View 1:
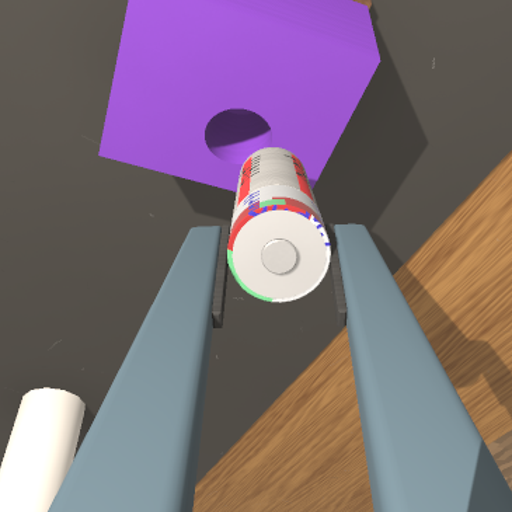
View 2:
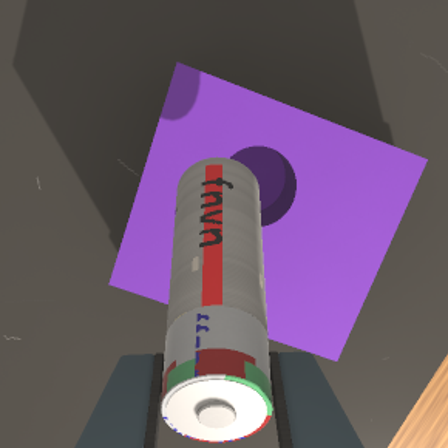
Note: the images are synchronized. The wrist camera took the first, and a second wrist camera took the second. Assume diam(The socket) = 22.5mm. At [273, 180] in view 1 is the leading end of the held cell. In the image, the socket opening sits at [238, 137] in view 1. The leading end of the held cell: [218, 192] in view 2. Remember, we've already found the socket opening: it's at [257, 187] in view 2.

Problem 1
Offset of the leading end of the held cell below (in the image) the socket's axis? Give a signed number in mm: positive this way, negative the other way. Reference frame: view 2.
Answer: -1
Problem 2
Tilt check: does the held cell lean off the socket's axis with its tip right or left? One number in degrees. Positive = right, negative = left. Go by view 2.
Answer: 1.0
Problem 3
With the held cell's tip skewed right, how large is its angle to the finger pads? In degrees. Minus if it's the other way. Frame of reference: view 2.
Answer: 1.1
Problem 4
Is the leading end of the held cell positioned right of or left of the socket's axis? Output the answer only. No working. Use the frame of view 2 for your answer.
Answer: Left
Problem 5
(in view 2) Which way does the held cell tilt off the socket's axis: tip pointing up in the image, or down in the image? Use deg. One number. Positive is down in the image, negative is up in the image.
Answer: -27.8
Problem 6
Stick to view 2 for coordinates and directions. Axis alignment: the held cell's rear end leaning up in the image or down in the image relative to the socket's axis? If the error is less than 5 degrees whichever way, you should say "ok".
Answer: Down
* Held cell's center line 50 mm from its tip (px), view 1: [276, 226]
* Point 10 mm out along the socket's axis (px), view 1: [237, 156]
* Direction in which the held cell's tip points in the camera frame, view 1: [-0.03, -0.31, 0.95]
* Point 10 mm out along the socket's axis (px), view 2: [259, 191]
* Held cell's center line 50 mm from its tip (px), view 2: [217, 335]
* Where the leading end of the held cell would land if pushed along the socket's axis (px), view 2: [217, 183]
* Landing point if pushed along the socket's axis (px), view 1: [272, 139]
